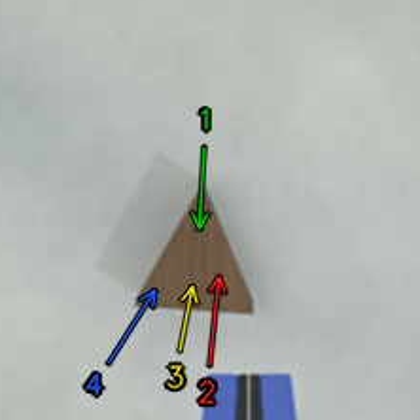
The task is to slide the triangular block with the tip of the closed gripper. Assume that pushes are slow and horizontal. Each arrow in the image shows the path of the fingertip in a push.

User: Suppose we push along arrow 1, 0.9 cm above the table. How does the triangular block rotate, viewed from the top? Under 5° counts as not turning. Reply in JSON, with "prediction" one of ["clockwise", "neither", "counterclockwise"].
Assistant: {"prediction": "neither"}
